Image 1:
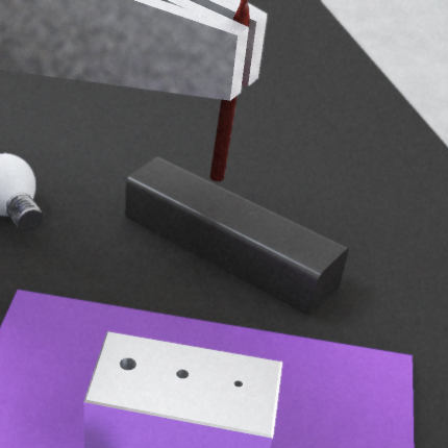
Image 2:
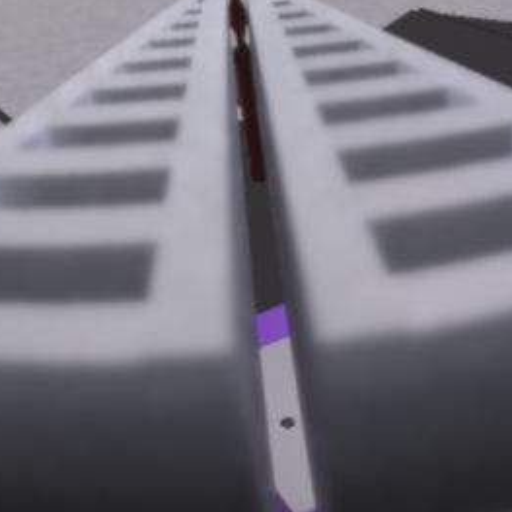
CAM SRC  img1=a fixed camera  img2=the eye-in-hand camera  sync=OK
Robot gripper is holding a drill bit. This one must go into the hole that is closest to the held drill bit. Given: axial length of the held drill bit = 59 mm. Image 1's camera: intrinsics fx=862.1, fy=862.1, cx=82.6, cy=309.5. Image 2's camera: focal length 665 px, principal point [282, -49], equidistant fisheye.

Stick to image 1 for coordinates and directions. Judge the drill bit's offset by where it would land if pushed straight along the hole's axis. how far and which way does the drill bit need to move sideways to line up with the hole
3.5 mm left
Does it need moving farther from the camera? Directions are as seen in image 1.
Yes.
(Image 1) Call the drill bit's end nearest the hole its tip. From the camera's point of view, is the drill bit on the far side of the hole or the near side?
The near side
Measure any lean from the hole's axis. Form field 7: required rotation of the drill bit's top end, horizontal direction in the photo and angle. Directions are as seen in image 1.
Left, 2°
